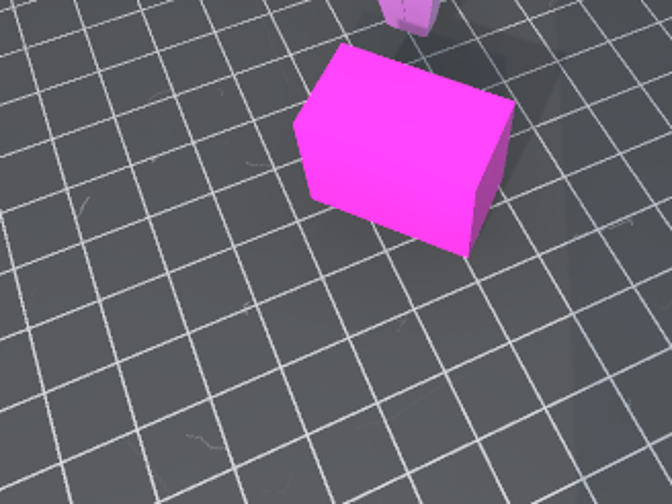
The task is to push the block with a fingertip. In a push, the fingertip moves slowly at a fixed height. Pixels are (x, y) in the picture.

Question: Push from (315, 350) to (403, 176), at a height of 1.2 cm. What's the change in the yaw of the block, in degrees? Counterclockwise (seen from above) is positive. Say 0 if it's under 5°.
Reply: 0
